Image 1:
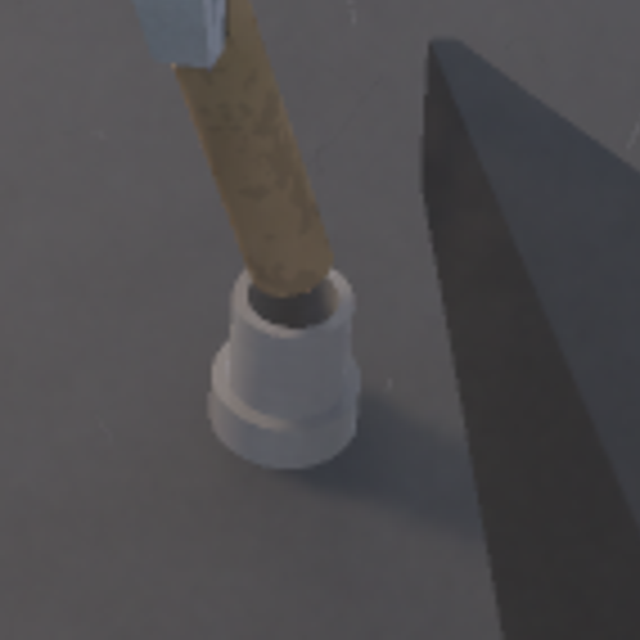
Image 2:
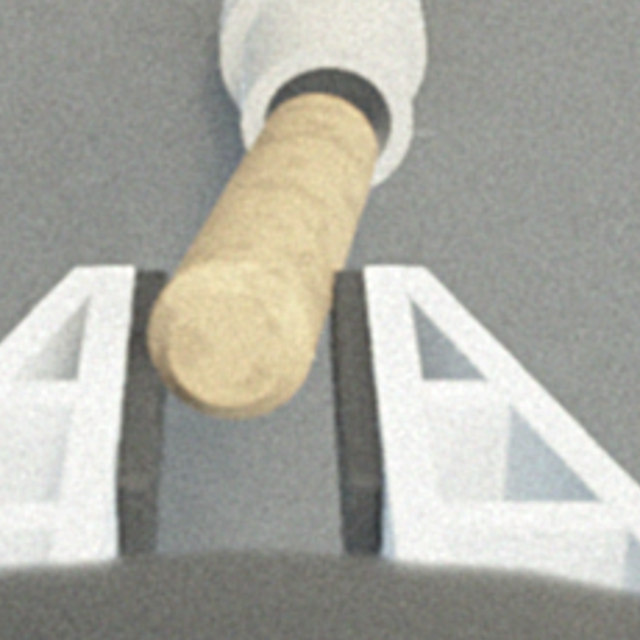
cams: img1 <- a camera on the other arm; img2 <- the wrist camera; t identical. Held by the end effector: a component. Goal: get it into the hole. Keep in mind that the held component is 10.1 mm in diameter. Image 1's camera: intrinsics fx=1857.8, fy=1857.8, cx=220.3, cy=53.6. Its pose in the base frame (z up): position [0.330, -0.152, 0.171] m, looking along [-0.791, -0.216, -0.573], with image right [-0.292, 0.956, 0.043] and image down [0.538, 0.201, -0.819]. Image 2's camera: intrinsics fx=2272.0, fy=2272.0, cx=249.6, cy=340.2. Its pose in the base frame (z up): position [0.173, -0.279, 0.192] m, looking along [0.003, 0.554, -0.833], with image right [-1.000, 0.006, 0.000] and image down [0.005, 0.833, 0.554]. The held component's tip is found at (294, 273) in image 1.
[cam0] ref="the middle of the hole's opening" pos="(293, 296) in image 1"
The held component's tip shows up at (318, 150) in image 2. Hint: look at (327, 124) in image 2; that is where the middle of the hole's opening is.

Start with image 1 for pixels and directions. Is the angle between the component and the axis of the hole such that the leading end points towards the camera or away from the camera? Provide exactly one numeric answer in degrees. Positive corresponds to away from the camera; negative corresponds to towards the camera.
4
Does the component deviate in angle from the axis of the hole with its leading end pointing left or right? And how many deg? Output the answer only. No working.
Right, 18°
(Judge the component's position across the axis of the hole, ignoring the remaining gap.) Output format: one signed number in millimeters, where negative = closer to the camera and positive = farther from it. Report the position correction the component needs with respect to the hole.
0.9
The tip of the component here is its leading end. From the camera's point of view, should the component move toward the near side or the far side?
Toward the far side.
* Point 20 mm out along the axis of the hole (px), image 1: (304, 166)
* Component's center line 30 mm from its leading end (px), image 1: (227, 80)
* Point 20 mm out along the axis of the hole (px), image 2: (334, 246)
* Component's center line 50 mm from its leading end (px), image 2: (241, 317)
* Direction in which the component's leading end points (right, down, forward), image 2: [0.13, -0.29, 0.95]
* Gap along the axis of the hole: 4.5 mm
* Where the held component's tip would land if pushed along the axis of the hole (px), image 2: (317, 125)
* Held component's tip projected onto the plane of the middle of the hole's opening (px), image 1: (292, 301)
